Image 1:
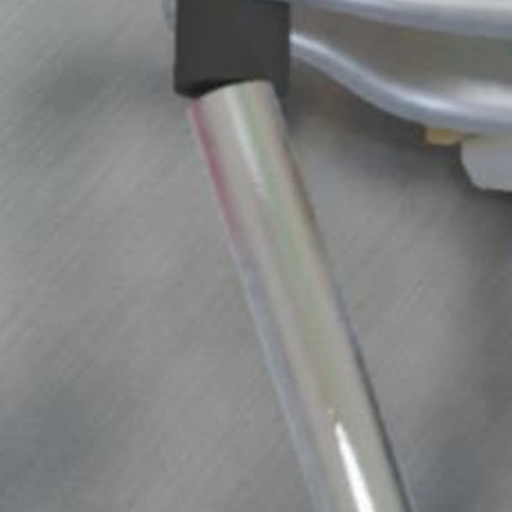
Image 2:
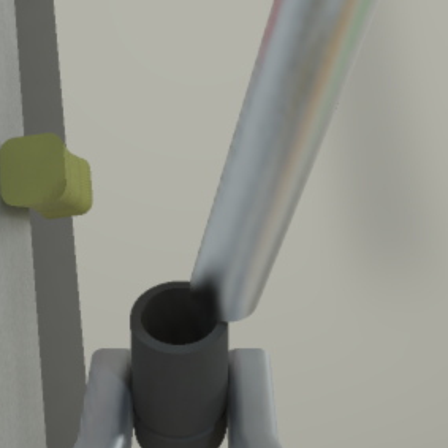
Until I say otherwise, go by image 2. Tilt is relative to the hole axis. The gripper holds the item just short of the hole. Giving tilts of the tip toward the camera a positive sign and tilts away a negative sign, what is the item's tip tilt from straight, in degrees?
-16°
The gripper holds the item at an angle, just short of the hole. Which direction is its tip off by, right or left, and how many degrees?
Left, 10 degrees
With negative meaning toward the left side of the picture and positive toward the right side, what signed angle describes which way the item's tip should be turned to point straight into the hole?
+10°
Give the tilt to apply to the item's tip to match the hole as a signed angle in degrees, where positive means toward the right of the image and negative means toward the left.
+10°
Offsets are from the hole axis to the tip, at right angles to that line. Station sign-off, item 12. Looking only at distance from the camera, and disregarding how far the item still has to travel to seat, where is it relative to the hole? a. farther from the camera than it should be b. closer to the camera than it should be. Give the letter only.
a
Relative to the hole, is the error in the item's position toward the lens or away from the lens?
Away from the lens
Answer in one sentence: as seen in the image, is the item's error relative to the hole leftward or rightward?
Its error is rightward.
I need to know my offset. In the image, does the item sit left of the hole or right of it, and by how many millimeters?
Right of it, 7.0 mm
